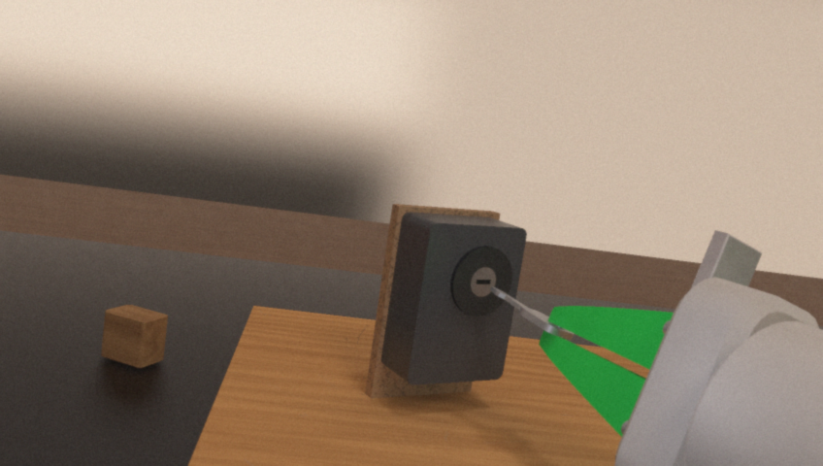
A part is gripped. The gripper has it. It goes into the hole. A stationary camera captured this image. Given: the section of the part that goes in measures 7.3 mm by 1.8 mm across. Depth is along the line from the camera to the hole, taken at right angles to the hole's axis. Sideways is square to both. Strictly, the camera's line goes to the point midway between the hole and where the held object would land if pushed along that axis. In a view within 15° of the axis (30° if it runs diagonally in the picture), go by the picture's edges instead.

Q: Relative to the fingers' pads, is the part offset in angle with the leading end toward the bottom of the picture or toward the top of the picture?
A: Up

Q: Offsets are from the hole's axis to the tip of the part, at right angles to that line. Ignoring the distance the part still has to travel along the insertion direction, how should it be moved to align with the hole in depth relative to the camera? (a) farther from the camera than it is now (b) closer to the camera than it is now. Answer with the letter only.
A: a

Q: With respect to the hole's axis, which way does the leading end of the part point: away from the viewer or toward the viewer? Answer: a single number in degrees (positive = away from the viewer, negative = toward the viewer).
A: -16.4

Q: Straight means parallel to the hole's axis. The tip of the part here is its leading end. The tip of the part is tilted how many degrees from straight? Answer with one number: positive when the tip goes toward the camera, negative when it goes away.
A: +16.4°

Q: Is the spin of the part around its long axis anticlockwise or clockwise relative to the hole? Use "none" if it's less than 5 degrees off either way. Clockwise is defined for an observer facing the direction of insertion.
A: Clockwise

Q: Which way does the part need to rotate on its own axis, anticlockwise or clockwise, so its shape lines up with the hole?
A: Anticlockwise

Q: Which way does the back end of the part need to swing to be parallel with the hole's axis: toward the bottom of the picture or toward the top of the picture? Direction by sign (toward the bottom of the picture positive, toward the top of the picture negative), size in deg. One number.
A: -6.4

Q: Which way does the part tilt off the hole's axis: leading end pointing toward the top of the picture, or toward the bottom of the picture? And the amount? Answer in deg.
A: Up, 6.4 degrees

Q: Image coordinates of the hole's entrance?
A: (483, 282)

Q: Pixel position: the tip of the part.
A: (492, 288)

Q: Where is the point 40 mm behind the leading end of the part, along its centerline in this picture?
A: (563, 334)

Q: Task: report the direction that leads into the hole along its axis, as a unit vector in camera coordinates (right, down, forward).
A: [-0.50, -0.21, 0.84]

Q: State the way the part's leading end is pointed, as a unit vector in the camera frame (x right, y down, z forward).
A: [-0.65, -0.40, 0.65]

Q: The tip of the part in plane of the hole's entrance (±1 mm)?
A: No

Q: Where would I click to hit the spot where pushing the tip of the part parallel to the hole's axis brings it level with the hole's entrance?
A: (478, 282)

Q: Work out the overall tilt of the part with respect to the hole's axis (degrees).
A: 17.6 degrees
